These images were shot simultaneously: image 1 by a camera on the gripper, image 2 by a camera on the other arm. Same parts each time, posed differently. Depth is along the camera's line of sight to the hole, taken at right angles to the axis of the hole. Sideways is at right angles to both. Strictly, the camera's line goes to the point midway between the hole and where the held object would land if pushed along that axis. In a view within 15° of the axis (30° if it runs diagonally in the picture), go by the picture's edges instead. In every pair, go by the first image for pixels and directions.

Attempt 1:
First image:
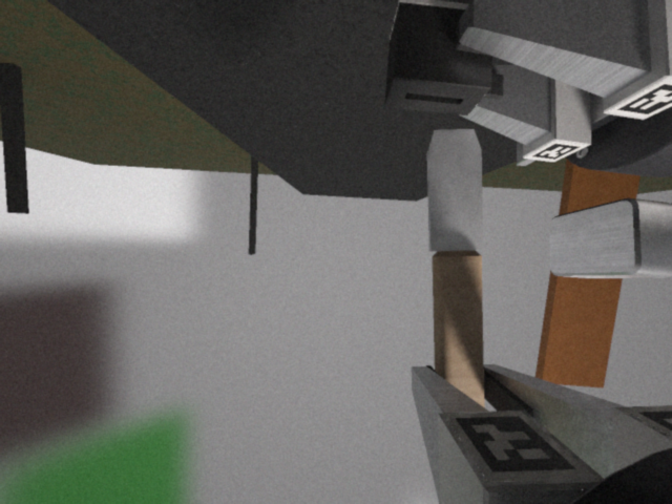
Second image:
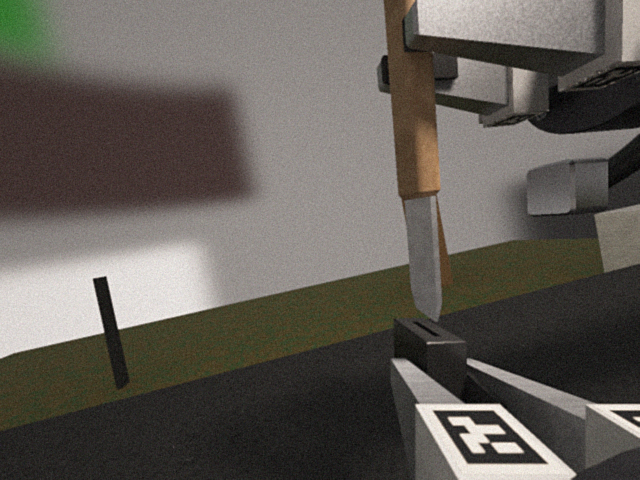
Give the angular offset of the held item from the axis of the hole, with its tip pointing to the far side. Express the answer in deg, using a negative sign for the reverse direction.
-9

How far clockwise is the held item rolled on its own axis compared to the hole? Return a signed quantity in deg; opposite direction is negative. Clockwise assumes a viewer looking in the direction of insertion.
-1

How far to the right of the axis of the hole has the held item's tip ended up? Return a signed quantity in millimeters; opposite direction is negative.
7.3

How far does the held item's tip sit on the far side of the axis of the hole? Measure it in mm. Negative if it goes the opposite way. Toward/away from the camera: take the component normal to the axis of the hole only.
7.2
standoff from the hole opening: 8.3 mm

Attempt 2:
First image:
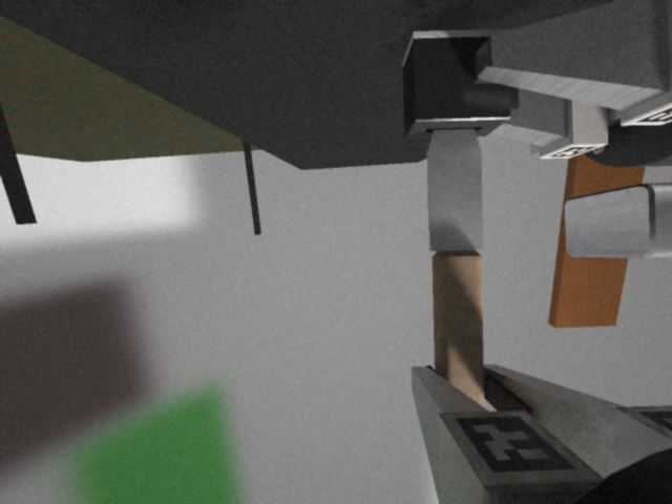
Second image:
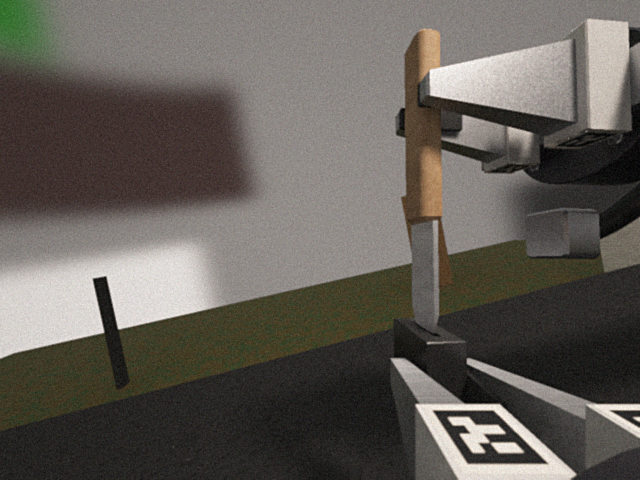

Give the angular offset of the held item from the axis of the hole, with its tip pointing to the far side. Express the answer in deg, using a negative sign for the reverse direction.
0

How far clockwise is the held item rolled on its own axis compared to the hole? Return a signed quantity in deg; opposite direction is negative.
0

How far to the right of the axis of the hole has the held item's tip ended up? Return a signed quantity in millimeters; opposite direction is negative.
0.0

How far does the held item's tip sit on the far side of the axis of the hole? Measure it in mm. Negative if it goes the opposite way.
0.0
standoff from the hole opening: 0.1 mm

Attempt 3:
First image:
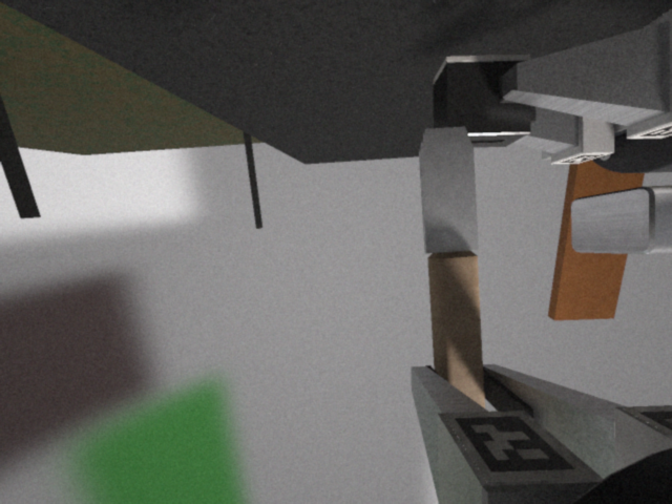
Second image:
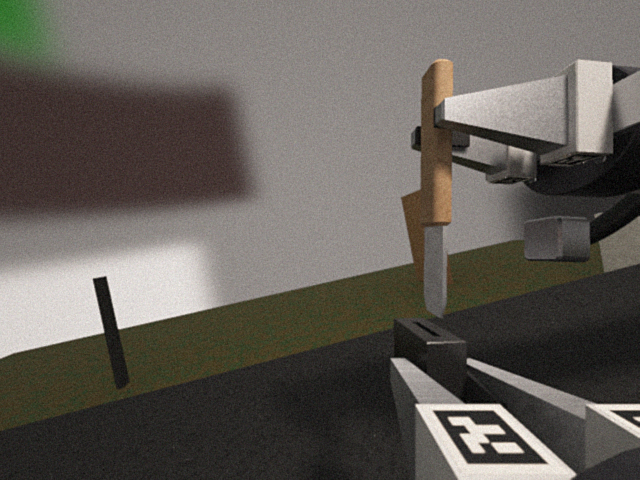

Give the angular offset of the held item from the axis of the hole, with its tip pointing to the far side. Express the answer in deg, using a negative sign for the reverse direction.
-1

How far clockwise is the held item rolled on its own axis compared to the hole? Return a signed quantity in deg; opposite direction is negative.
2

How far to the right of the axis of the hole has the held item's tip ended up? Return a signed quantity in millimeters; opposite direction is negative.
-12.0

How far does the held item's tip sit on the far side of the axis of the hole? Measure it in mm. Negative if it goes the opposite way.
-23.0
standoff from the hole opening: 0.5 mm

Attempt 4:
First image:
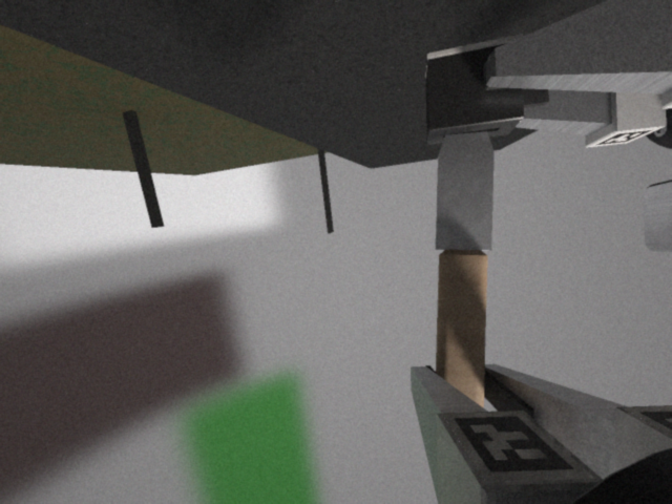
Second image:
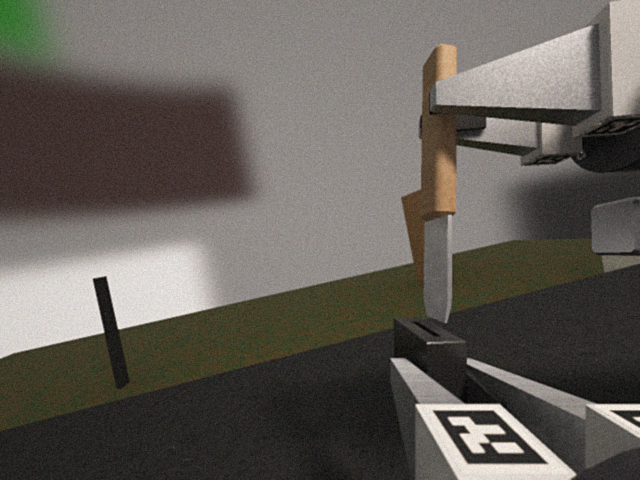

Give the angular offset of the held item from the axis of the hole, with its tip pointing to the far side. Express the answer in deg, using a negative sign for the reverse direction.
4

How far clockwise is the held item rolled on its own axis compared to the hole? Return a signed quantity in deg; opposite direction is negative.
0

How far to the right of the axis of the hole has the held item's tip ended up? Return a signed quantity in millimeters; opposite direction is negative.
-1.7

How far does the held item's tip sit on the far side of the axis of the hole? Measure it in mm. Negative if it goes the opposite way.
-7.4
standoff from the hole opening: 2.8 mm

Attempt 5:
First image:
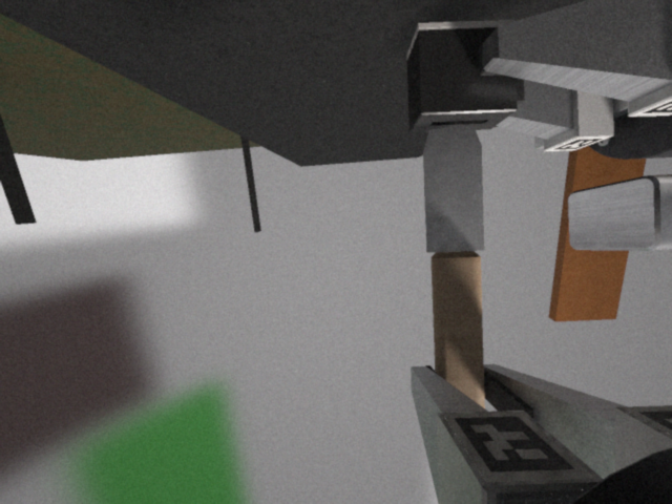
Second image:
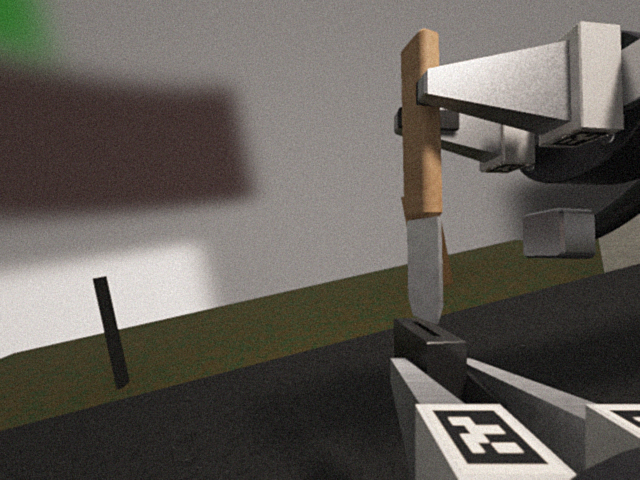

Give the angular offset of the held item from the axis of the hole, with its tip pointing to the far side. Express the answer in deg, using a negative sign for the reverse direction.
-1

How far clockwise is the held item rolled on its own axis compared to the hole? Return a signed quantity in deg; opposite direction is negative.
-14

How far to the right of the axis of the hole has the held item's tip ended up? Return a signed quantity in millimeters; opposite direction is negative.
-2.9

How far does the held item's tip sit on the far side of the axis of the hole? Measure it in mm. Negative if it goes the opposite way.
-3.7
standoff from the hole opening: 2.5 mm
